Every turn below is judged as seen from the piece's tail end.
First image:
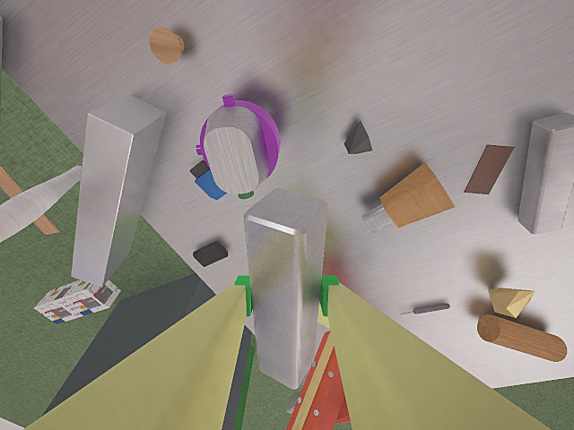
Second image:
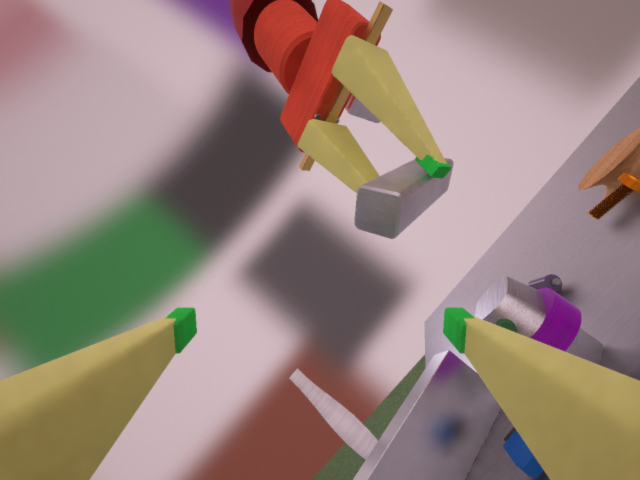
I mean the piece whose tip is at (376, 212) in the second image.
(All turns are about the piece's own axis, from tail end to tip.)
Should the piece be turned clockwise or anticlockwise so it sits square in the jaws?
anticlockwise

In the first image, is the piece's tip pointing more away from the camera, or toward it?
away

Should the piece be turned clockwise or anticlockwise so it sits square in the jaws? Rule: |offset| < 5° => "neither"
anticlockwise
